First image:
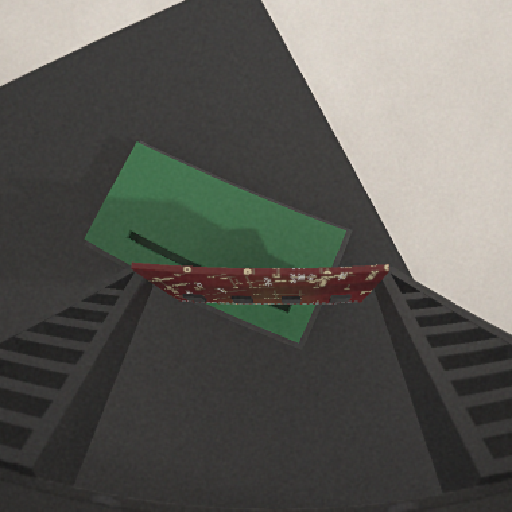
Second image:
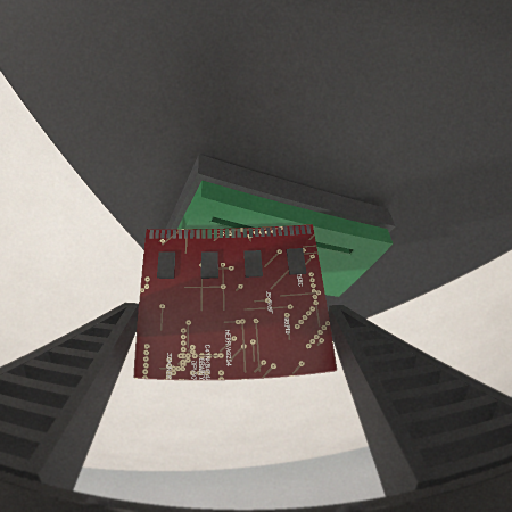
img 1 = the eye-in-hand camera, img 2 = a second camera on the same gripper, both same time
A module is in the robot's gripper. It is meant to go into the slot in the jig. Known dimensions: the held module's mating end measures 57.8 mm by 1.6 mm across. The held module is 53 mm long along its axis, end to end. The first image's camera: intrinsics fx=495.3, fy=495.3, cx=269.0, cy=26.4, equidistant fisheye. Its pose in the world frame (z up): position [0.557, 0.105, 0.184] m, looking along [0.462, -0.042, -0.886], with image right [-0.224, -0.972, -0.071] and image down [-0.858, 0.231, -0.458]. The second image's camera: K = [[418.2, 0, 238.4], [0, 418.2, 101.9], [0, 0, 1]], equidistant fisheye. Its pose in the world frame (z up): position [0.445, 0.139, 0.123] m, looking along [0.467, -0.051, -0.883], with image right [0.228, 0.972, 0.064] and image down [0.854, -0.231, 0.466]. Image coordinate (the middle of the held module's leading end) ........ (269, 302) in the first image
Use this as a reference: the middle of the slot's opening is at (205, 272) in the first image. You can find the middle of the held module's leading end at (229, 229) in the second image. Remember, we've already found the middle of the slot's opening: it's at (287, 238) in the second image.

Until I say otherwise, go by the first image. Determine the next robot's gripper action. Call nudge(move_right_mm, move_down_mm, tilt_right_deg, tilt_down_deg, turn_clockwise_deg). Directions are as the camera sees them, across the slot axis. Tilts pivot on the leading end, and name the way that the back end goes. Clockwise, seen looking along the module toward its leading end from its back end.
nudge(-21.0, -9.7, 1, 7, 23)
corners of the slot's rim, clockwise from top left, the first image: (131, 231), (290, 304), (287, 312), (127, 237)
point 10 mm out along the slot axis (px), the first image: (200, 270)
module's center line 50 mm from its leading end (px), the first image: (258, 273)
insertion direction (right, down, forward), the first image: [0.04, 0.53, 0.85]
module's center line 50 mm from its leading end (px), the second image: (235, 371)
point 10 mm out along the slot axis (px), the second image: (290, 260)
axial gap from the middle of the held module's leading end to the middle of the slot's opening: 2.5 mm
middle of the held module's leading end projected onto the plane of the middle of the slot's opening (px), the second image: (229, 223)
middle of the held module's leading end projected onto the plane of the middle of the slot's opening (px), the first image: (270, 302)
